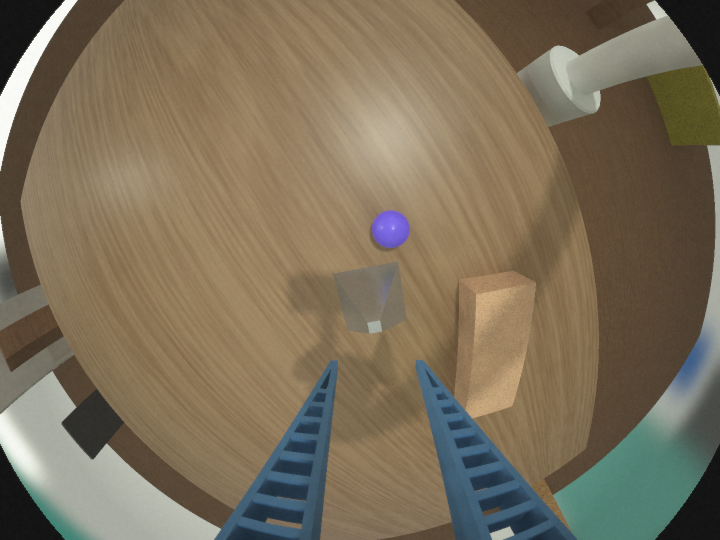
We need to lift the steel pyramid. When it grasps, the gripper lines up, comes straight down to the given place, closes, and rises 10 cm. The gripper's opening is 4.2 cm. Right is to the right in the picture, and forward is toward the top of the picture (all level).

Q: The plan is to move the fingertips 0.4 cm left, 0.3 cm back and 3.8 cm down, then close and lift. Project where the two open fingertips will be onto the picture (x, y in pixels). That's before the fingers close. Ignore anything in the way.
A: [337, 333] and [398, 334]

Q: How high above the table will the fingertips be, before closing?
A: 6.5 cm

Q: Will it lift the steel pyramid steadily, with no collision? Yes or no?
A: No

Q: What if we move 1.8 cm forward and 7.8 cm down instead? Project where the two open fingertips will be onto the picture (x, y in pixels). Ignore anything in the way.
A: [345, 285] and [398, 285]

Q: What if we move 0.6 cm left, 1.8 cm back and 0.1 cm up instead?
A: [329, 390] and [403, 390]

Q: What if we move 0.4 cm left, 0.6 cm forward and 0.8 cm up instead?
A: [328, 363] and [412, 363]

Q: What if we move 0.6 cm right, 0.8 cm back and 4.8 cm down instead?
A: [352, 333] and [410, 333]

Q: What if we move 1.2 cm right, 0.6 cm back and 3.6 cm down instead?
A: [360, 339] and [421, 339]

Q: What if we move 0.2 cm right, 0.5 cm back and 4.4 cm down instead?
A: [345, 332] and [405, 332]

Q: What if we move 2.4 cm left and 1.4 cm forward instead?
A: [291, 340] and [372, 343]

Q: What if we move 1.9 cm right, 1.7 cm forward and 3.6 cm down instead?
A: [371, 307] and [435, 307]
